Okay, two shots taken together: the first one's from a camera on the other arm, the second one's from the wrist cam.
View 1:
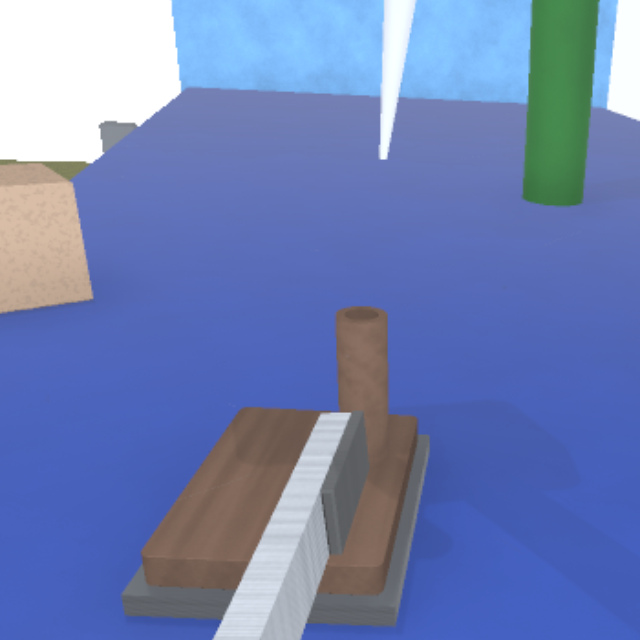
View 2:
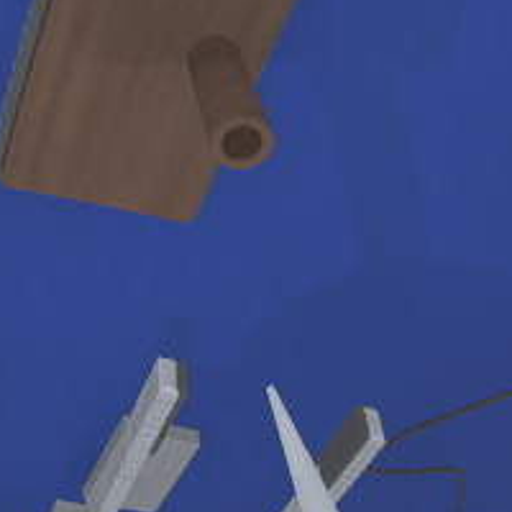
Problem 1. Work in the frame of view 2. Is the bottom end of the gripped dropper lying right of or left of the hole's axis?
Left
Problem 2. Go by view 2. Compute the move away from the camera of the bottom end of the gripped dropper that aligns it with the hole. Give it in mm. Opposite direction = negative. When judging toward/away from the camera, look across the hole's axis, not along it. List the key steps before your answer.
View 2: tip at (270, 388), hole at (242, 143)
View 1: tip at (383, 159), hole at (361, 314)
Let g be the gap along the axis, d the offset away from view 2's camera, and s the offset to the right in view 2
s ≈ -8.6 mm
In view 2 it looks 53.3 mm out along the axis: 0.53 g + 0.84 d + 0.03 s = 53.3
In view 1 it looks 35.4 mm out along the axis: 0.94 g - 0.3 d + 0.14 s = 35.4
Solving: g = 49.4 mm, d = 32.6 mm
Answer: -32.6
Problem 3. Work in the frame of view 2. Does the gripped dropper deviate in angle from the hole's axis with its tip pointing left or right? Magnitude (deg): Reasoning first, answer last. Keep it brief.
Tip at (270, 388)
30 mm back along its center line: (312, 494)
If it were straight, that would be at (295, 496)
The difference has a component of 16.8 px right
At about 4.93 px/mm, that's 16.8 / 4.93 = 3.4 mm
Its rear end leans asin(3.4 / 30) = 7° that way, so its tip points left
Answer: 7 deg left
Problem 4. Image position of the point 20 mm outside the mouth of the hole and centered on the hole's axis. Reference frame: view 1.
(359, 246)
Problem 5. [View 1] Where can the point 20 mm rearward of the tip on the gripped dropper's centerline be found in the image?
(392, 65)
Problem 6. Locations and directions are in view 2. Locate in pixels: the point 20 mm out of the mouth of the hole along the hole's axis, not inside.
(256, 189)
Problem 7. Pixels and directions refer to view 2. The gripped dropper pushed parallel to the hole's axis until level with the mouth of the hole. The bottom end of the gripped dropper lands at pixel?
(236, 252)
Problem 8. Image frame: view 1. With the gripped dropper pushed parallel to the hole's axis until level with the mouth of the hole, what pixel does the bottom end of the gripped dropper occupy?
(385, 357)
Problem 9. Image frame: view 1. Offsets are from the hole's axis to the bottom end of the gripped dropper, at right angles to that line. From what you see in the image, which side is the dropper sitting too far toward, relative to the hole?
The right
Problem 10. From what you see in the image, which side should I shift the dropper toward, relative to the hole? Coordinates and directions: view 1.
The left
